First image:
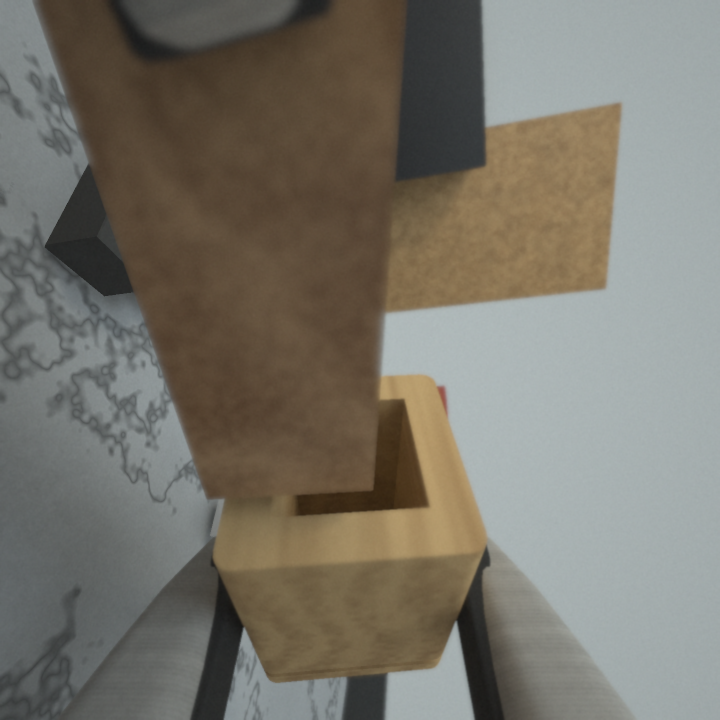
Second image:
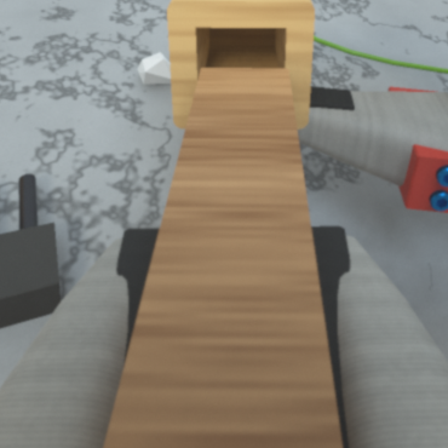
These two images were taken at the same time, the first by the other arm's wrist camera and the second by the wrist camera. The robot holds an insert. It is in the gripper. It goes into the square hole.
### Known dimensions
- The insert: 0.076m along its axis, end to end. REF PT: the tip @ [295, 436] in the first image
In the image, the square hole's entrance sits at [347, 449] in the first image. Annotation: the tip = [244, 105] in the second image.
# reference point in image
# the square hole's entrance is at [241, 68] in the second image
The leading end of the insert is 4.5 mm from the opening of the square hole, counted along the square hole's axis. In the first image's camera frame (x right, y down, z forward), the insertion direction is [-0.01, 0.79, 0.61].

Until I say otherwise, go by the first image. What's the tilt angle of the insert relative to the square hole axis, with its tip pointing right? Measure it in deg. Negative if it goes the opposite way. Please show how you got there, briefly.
Tip at [295, 436]
30 mm back along its center line: [272, 222]
If it were straight, that would be at [265, 224]
The difference has a component of 6.2 px right
At about 10.65 px/mm, that's 6.2 / 10.65 = 0.6 mm
Its rear end leans asin(0.6 / 30) = 1° that way, so its tip points left
=> -1

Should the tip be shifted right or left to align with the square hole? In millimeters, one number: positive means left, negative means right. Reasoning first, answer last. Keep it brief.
Tip at [295, 436], square hole at [347, 449]
Gap along the axis ≈ 4.5 mm
Pushed straight in, it lands at [298, 457]
Its miss has a component of 49.3 px left
Scale that way ≈ 6.73 px/mm
Offset = 49.3 / 6.73 = 7.3 mm
=> -7.3

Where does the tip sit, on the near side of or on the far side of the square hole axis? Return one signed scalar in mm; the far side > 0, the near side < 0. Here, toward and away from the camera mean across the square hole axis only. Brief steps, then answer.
The first image: tip at [295, 436], square hole at [347, 449]
The second image: tip at [244, 105], square hole at [241, 68]
Let g be the gap along the axis, d the offset away from the first image's camera, and s the offset to the right in the first image
s ≈ -7.3 mm
In the first image it looks 1.9 mm out along the axis: 0.64 g + 0.77 d + 0.07 s = 1.9
In the second image it looks 1.1 mm across the axis (right is positive): -1.0 d - 0.08 s = 1.1
Solving: g = 4.4 mm, d = -0.5 mm
=> -0.5

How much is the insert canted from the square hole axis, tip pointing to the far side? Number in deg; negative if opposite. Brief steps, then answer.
If it were straight, the insert would be seen about 42° from end-on
It's seen about 43° from end-on
Its rear end leans 43 - 42 = 1° to the far side, so its tip points to the near side
=> -1
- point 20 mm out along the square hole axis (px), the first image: [344, 341]
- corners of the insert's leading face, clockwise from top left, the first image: [239, 395], [355, 391], [366, 489], [214, 497]
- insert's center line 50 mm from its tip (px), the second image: [236, 287]
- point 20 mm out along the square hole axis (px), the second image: [239, 113]
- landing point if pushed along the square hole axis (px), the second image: [245, 95]

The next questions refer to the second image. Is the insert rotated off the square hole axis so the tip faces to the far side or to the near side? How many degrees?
far side, 1°
